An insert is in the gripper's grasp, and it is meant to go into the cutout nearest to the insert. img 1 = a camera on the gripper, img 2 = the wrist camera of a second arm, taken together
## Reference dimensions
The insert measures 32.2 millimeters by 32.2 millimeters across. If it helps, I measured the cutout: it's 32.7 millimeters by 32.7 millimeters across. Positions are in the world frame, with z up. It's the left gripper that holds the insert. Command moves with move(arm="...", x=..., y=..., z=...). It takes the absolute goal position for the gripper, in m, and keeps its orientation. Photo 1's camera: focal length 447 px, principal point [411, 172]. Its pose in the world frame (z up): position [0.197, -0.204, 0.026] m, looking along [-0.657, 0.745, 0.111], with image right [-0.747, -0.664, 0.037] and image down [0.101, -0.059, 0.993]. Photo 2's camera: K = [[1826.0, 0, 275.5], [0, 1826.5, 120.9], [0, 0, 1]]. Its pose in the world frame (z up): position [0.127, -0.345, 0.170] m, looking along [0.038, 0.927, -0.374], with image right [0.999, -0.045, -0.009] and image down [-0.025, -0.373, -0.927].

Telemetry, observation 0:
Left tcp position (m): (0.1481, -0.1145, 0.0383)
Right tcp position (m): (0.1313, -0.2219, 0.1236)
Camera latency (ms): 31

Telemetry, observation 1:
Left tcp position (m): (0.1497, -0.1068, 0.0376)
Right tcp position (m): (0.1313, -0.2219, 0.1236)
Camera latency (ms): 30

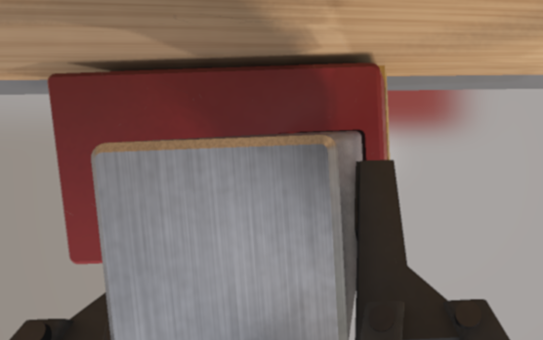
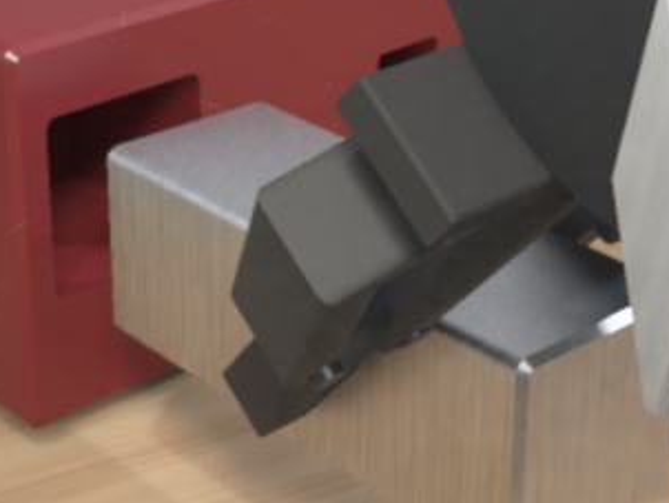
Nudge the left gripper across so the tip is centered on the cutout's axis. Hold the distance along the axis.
move(arm="left", x=0.1497, y=-0.1068, z=0.0376)
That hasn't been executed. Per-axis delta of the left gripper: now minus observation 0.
(0.0016, 0.0077, -0.0007)
